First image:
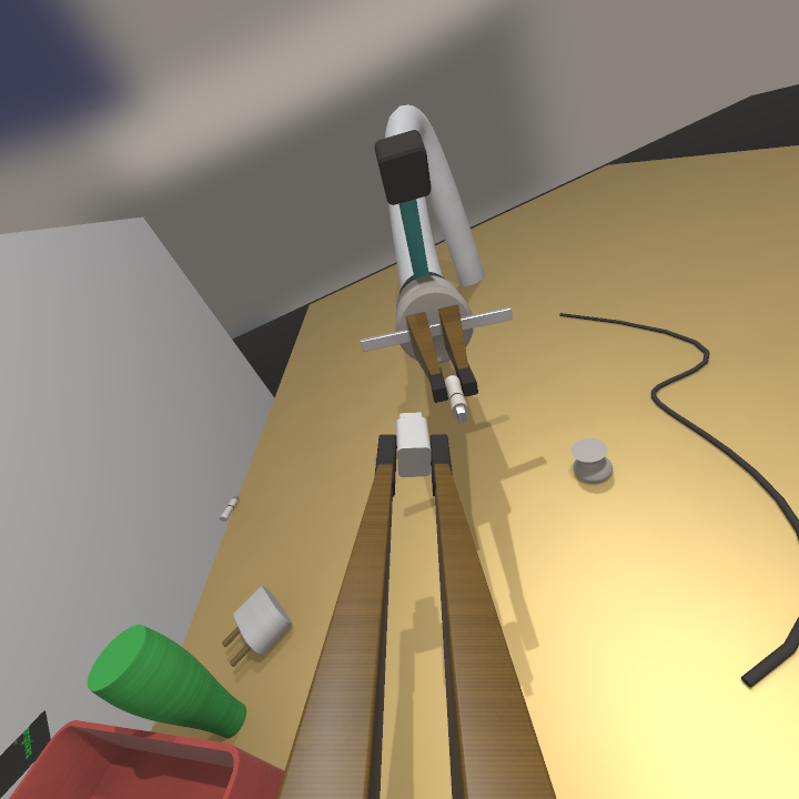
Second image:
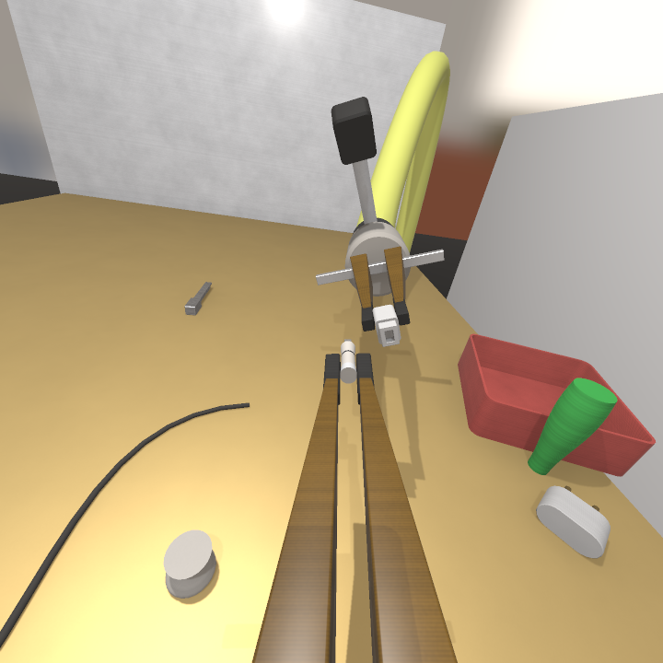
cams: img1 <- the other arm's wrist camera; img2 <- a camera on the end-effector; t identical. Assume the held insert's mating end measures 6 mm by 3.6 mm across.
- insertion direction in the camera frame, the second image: [0.01, -0.46, 0.89]
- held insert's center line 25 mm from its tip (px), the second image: [348, 371]
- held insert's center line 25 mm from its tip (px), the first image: [453, 386]
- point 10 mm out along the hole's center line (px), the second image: [392, 345]
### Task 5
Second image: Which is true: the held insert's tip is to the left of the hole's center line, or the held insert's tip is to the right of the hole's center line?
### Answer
left
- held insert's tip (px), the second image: [347, 343]
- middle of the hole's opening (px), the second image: [389, 336]
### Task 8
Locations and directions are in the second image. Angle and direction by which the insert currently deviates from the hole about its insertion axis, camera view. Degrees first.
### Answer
11.2° clockwise
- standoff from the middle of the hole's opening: 1 mm
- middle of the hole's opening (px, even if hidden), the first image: [410, 423]
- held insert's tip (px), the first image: [462, 417]
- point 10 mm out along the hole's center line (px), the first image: [409, 409]
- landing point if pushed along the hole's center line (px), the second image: [347, 342]
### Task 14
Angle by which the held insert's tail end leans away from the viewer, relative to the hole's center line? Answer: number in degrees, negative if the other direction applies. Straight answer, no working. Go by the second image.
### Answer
0.0
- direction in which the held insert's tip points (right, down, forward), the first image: [0.05, 0.56, -0.83]
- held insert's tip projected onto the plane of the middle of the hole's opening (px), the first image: [462, 419]
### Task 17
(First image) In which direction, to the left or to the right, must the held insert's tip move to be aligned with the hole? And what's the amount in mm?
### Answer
left, 22 mm
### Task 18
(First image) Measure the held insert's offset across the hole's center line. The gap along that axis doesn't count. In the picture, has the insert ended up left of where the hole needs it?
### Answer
No
